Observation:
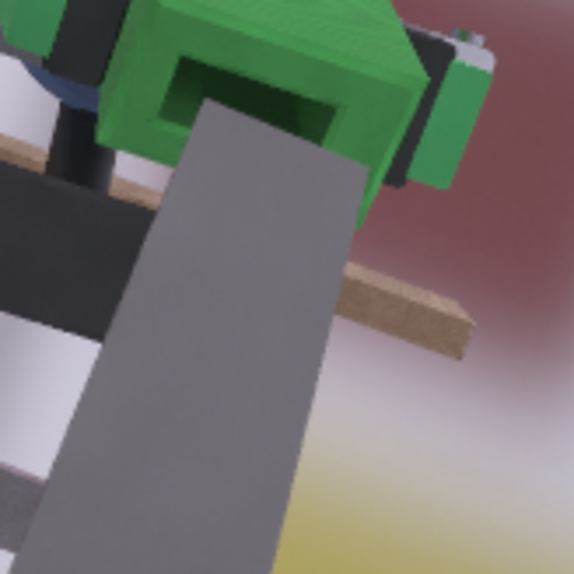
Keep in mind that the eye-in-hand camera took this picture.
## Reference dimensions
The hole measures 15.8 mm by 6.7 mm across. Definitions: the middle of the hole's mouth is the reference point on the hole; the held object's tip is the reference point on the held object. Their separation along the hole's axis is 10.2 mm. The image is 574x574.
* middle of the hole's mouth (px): (247, 115)
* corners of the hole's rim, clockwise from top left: (180, 57), (339, 110), (311, 172), (156, 120)
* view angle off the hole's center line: 21°
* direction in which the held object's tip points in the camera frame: [0.29, -0.60, 0.74]
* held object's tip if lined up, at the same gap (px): (253, 156)
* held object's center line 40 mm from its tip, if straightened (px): (319, 390)

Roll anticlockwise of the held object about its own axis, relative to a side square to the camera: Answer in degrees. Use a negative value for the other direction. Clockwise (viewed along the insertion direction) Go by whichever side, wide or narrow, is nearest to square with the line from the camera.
-7

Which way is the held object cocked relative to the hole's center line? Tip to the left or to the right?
right

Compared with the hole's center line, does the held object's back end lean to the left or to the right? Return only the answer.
left

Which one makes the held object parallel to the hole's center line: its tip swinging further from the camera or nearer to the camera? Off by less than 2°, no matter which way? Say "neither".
further
